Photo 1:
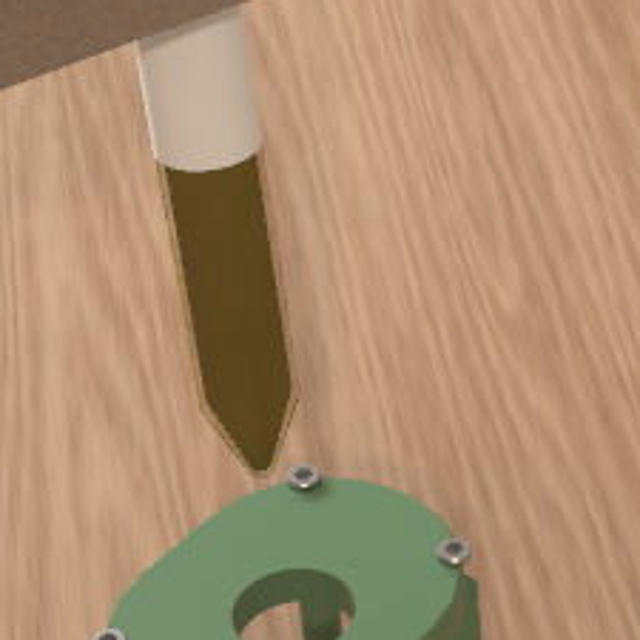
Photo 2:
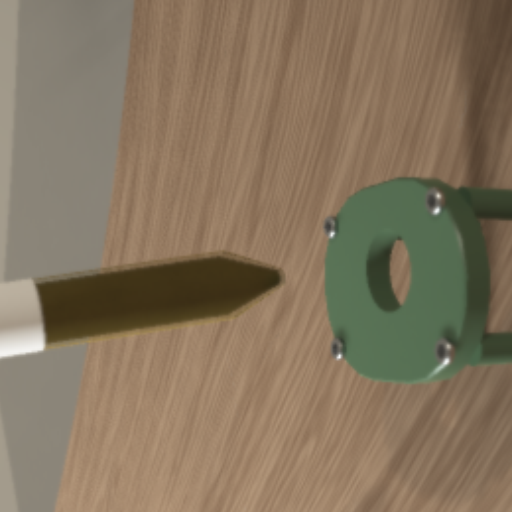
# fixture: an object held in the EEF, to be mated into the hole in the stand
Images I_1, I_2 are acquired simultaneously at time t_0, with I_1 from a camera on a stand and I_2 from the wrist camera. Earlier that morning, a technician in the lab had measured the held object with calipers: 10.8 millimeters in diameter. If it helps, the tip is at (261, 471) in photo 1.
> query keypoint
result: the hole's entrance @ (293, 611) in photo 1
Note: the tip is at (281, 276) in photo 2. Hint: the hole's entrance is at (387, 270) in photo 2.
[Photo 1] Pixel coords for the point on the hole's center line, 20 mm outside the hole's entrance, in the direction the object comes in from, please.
(277, 482)

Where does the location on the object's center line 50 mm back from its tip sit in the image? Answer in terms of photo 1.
(194, 63)

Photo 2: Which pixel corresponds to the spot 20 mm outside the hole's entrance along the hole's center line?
(290, 271)

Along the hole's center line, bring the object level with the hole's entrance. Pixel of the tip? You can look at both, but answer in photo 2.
(392, 275)

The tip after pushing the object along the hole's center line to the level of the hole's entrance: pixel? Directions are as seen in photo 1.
(280, 615)

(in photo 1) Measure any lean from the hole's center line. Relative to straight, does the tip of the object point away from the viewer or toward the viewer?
toward

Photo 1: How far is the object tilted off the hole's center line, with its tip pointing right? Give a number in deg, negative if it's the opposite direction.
1

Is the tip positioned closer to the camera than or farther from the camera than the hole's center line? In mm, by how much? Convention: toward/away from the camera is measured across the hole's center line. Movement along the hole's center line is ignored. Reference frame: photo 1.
Closer, 0.4 mm

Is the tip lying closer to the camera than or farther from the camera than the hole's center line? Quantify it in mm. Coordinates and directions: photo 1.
Closer, 0.4 mm
